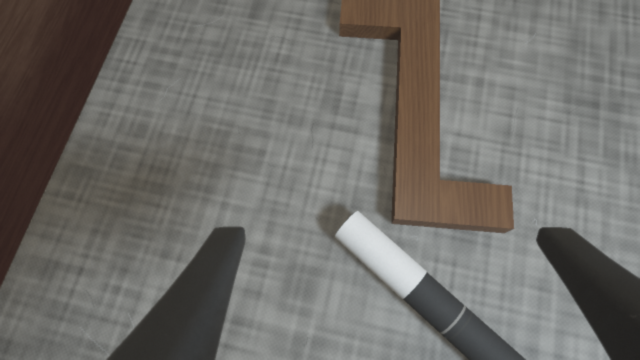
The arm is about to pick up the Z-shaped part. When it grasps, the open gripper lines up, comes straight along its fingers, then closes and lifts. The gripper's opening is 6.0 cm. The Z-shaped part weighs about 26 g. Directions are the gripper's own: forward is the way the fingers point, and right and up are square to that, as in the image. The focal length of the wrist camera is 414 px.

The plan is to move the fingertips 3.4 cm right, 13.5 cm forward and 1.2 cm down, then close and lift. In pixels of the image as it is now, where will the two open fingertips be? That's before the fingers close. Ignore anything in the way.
[360, 105] and [479, 104]

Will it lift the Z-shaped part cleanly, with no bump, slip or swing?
Yes
